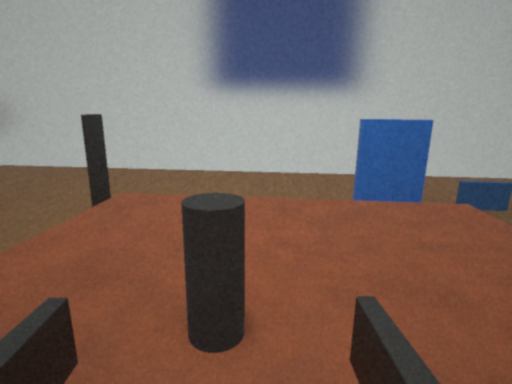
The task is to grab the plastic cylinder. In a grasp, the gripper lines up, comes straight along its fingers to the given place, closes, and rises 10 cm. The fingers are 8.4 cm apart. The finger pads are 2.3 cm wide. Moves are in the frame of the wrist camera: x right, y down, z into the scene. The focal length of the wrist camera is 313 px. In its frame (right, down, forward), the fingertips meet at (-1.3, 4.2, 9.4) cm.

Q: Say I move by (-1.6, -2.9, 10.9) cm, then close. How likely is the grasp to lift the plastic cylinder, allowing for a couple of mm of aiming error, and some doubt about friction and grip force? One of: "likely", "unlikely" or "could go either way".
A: unlikely

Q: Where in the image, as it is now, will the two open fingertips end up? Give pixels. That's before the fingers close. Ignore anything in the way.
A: (147, 211) and (276, 212)

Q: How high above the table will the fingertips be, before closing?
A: 11.4 cm

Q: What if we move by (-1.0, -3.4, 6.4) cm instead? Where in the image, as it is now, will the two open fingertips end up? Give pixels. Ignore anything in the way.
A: (127, 207) and (294, 208)
